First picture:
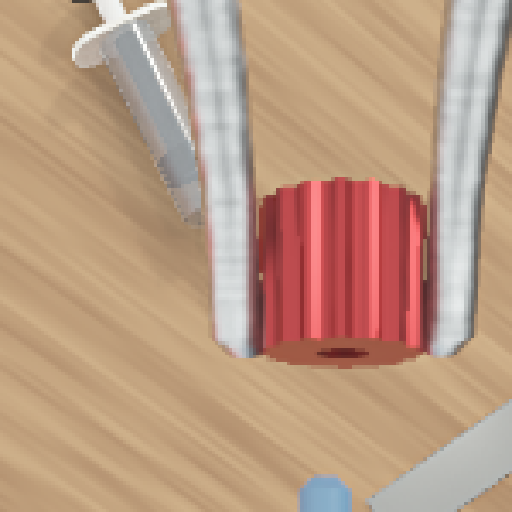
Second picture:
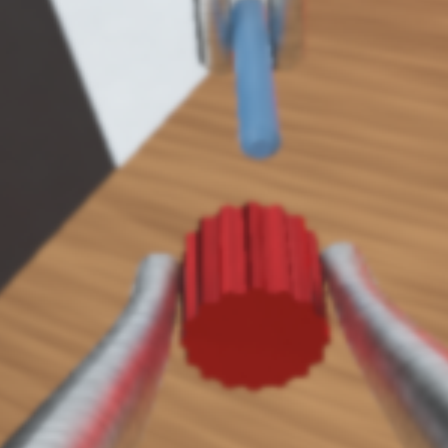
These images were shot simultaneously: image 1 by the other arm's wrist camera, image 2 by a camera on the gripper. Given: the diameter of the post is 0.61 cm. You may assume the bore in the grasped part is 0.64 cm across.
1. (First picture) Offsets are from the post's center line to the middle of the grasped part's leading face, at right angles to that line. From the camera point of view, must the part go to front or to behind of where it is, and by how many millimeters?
To front, 7 mm
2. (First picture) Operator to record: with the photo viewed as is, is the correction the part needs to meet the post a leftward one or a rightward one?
Leftward
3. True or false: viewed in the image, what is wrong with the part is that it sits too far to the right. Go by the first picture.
True
